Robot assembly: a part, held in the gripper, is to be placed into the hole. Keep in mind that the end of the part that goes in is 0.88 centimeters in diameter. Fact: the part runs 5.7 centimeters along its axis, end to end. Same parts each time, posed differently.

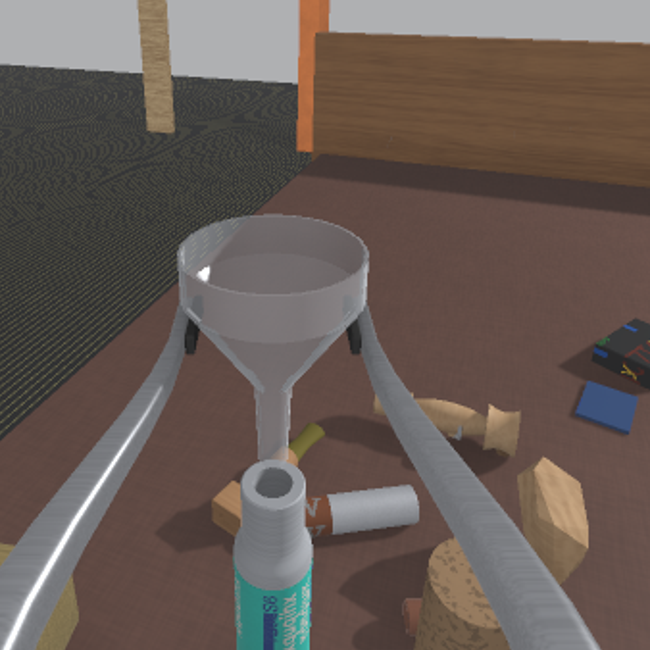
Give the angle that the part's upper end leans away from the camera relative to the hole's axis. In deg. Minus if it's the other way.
0
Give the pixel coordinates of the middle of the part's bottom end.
(273, 457)
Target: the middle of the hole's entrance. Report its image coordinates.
(273, 482)

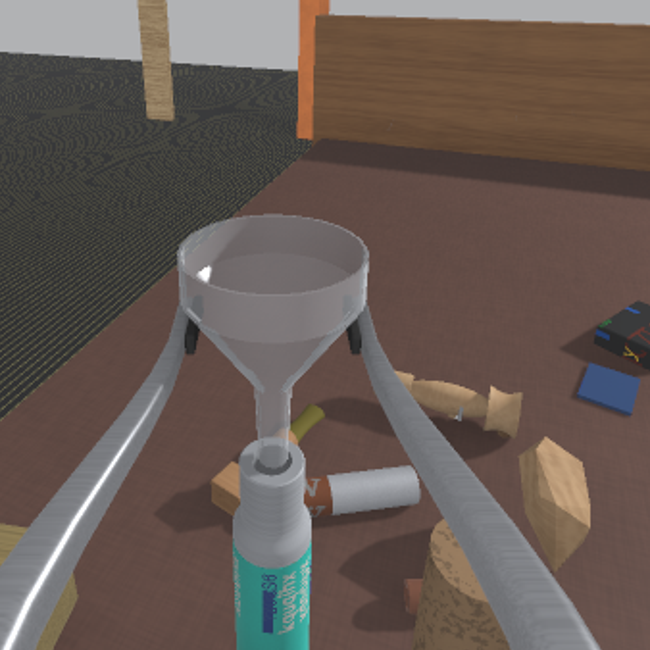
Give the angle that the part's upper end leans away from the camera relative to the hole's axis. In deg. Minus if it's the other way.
1
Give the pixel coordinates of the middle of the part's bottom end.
(273, 457)
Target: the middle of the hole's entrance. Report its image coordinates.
(271, 459)

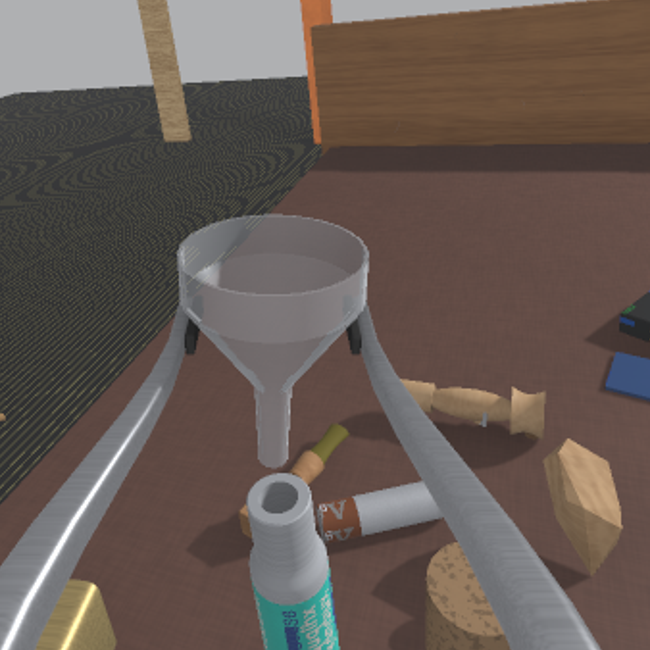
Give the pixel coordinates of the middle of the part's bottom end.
(273, 457)
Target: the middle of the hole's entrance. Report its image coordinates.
(278, 497)

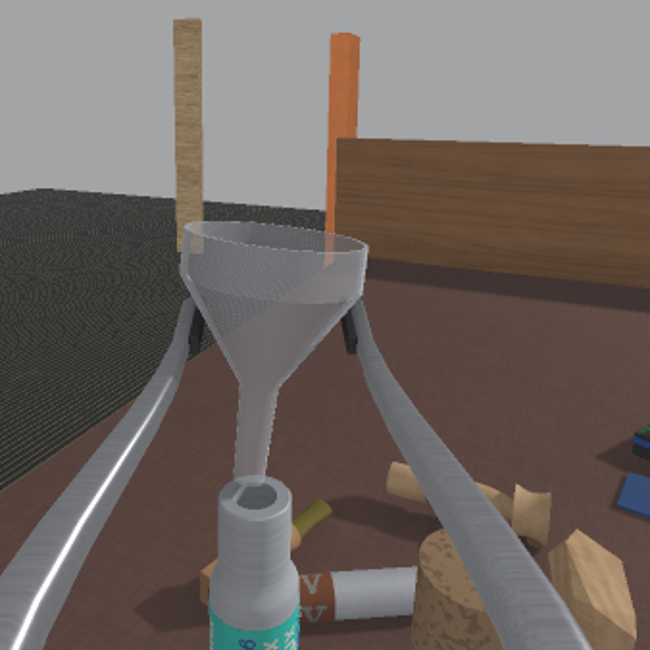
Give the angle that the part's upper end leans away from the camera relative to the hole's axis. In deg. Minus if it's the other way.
4
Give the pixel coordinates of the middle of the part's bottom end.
(248, 478)
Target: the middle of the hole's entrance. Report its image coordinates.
(255, 495)

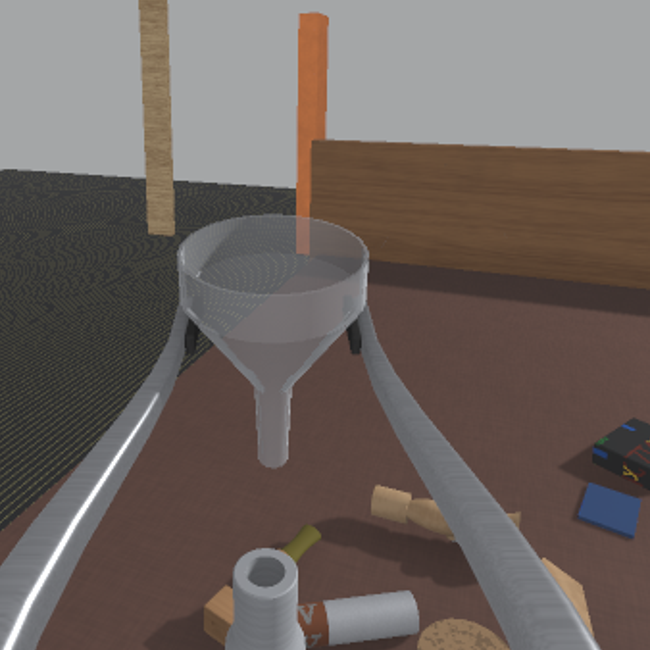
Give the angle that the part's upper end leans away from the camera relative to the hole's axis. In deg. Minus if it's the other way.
-10
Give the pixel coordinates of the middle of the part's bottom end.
(273, 457)
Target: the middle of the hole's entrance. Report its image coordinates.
(265, 571)

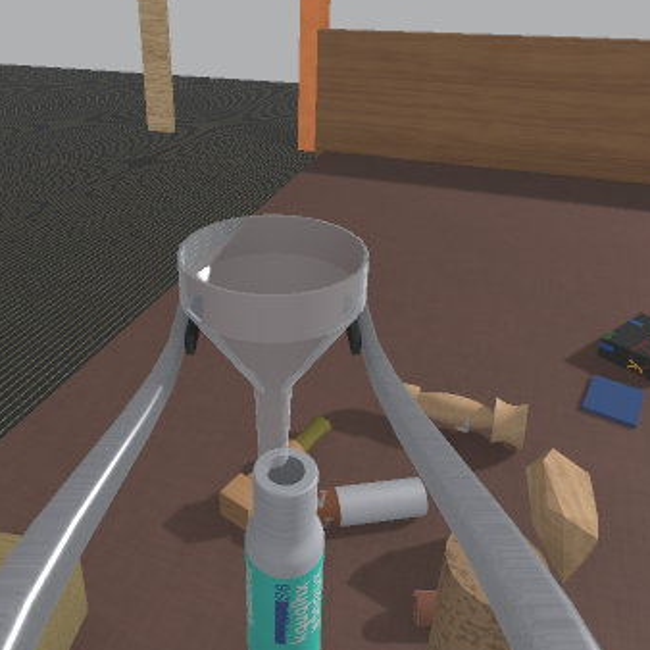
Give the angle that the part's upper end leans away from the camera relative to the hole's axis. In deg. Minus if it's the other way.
0
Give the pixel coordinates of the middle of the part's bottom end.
(273, 457)
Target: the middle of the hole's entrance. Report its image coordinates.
(285, 470)

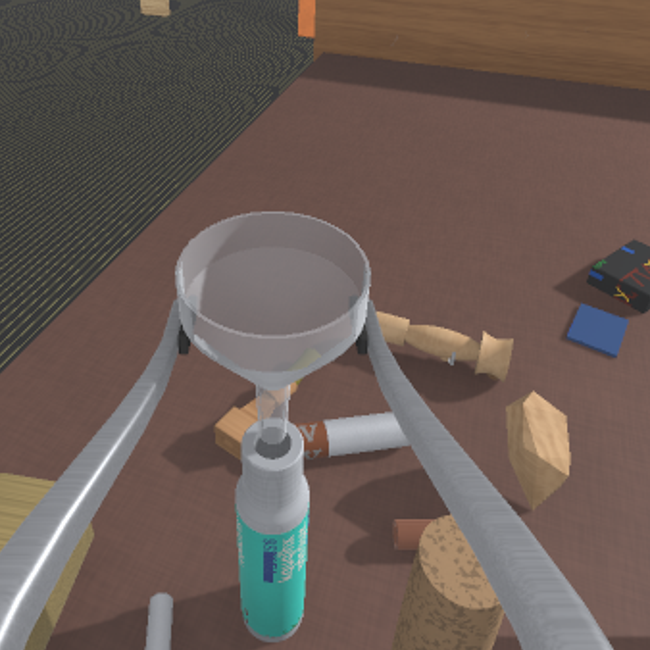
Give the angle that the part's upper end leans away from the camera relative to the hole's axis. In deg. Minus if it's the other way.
-3
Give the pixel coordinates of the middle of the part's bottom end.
(272, 432)
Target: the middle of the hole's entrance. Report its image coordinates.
(272, 442)

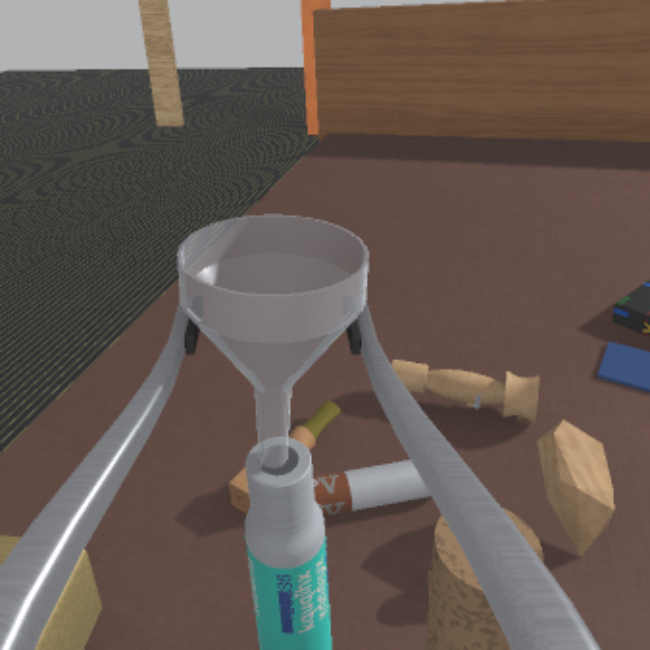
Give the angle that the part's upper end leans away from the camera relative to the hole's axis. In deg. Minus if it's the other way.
1
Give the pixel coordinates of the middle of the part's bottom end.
(273, 457)
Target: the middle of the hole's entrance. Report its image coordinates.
(278, 459)
